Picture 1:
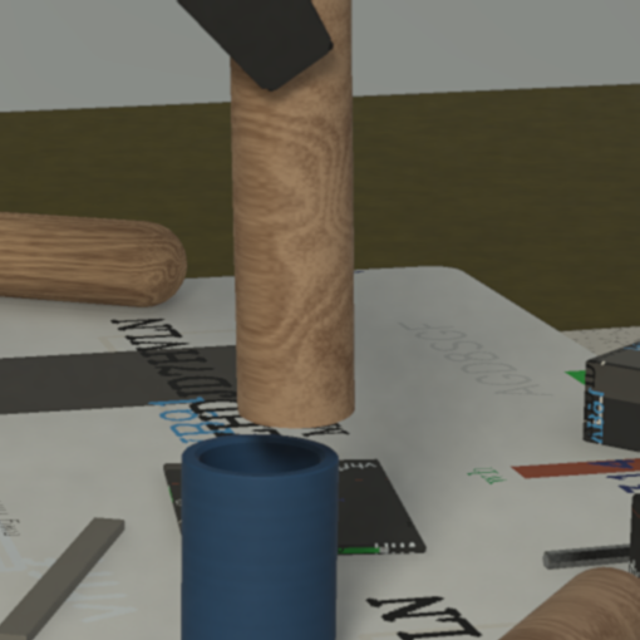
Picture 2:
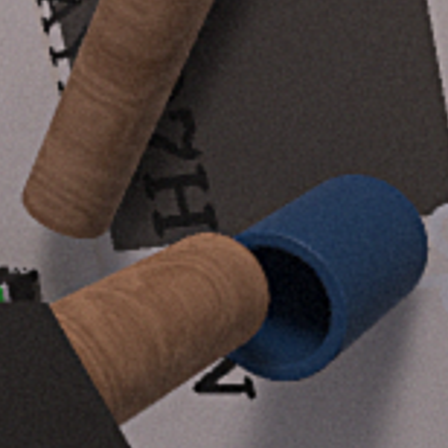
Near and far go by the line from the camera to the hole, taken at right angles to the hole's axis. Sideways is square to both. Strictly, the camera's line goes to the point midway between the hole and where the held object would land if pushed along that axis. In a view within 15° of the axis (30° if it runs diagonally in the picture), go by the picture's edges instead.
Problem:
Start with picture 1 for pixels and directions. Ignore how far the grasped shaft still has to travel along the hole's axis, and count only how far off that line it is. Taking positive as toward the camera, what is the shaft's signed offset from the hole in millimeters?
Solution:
+5.8 mm

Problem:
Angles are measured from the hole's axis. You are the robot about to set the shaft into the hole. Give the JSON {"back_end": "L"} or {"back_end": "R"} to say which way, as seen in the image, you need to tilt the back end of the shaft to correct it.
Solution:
{"back_end": "R"}

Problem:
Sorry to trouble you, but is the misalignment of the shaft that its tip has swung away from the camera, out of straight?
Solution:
Yes

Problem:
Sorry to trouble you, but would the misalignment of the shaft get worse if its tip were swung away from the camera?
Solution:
Yes

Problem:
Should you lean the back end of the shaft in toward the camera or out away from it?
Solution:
away

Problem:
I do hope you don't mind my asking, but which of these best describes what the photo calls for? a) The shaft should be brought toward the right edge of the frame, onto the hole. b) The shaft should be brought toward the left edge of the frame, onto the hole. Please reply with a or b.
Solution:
b

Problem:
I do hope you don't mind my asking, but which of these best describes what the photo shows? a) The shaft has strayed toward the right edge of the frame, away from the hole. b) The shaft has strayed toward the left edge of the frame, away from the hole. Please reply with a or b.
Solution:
a
